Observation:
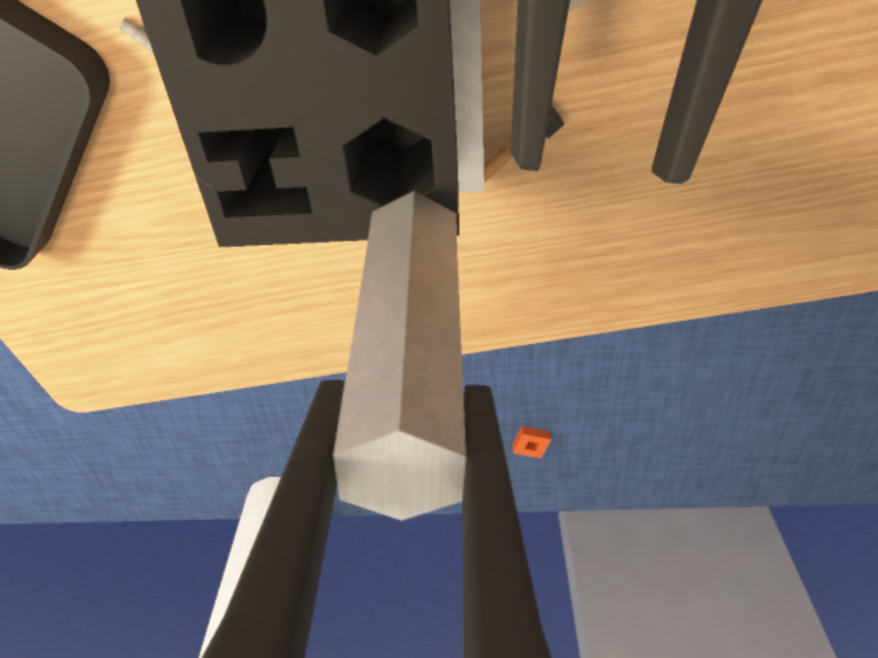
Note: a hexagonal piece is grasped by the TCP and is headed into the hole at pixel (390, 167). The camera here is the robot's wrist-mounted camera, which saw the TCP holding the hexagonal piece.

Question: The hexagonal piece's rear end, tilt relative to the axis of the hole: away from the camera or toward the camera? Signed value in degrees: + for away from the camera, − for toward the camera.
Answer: +1
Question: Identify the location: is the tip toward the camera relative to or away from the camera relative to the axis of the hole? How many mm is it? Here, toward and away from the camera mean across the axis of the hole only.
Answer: 21.4 mm away
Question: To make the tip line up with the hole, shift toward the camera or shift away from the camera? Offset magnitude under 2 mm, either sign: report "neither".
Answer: Toward
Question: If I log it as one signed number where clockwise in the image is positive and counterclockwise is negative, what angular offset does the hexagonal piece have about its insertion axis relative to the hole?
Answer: 5°
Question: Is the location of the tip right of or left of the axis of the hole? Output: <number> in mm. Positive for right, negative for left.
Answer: +11.2
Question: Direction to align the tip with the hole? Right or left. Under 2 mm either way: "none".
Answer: Left
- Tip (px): [414, 233]
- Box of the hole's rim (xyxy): [344, 121, 434, 209]
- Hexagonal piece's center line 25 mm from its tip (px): [412, 273]
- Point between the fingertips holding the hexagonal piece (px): [406, 399]
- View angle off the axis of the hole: 26°
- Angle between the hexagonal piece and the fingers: 2°
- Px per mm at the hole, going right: 2.9
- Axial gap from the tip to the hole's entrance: 5.5 mm
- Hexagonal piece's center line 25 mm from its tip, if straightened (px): [410, 272]
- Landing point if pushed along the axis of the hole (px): [414, 225]
